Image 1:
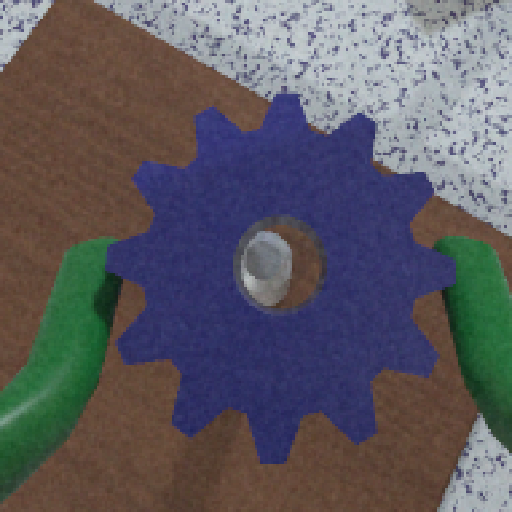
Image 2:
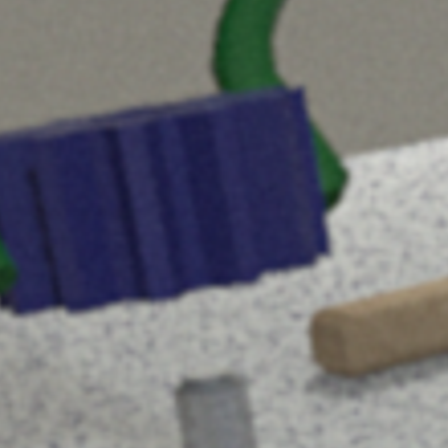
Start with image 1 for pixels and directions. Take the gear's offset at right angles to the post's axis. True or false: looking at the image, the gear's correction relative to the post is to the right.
False
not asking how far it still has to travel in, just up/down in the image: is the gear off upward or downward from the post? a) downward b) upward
a
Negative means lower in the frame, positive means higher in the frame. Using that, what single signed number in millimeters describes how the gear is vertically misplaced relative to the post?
-2 mm
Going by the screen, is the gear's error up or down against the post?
The error is down on the screen.
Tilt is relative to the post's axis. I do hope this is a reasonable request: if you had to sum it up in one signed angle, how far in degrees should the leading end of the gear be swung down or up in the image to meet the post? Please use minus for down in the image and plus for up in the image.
-4°
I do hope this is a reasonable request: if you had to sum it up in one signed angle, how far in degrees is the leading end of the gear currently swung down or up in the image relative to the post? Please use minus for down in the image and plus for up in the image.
+4°
